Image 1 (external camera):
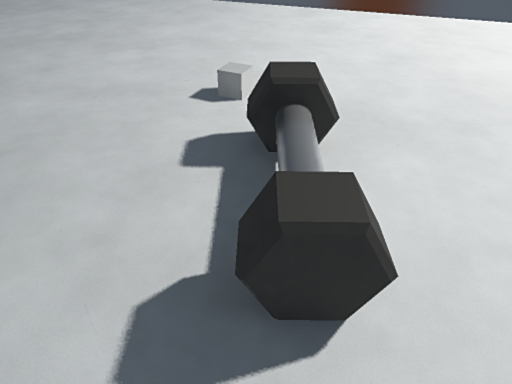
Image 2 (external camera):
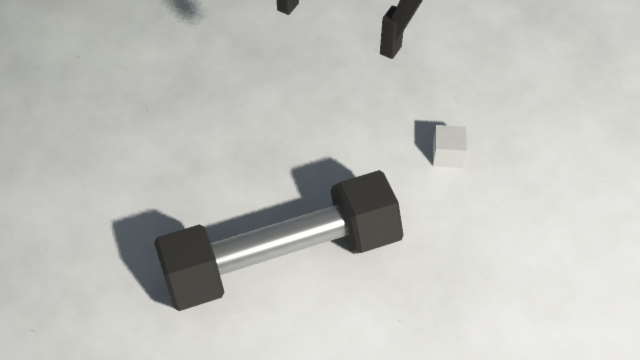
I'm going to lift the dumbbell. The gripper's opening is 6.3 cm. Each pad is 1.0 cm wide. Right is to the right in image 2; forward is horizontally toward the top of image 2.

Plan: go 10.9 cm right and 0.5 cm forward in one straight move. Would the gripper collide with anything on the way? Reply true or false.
false
